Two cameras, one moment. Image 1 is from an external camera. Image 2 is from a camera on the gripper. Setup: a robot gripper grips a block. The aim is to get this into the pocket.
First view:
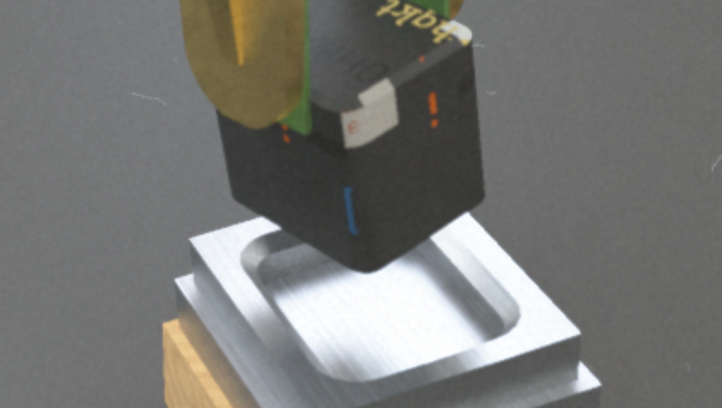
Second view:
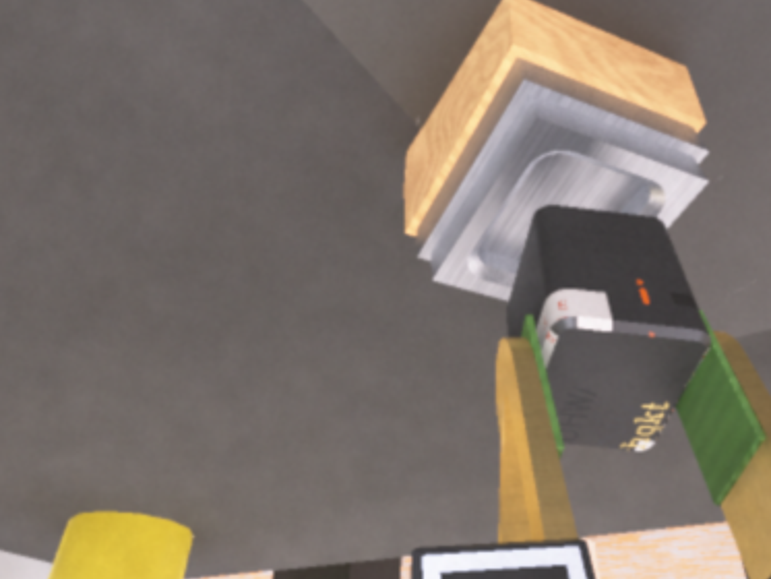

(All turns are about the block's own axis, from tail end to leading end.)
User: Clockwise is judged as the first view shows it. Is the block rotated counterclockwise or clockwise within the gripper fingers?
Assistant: Clockwise
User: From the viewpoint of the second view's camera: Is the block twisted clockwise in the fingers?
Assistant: Yes
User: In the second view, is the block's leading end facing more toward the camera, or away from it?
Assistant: Away
